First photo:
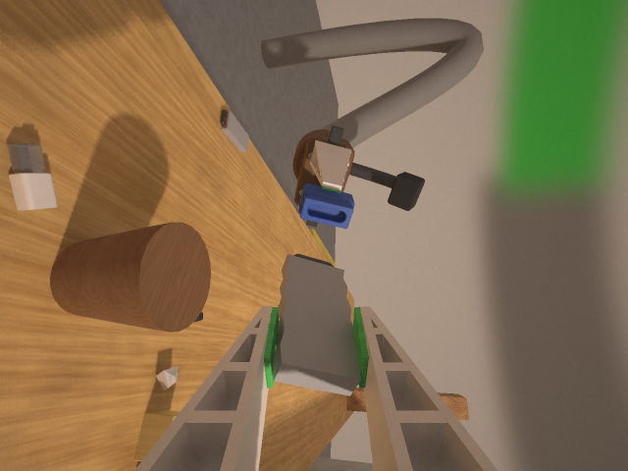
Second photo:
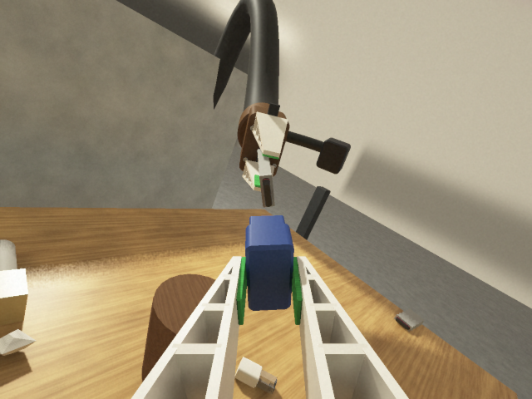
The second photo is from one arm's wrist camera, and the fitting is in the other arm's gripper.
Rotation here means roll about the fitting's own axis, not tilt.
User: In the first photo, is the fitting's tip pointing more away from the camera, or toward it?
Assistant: Away
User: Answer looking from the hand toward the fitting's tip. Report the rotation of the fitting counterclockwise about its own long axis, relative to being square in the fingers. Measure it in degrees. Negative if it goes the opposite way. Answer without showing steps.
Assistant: -20
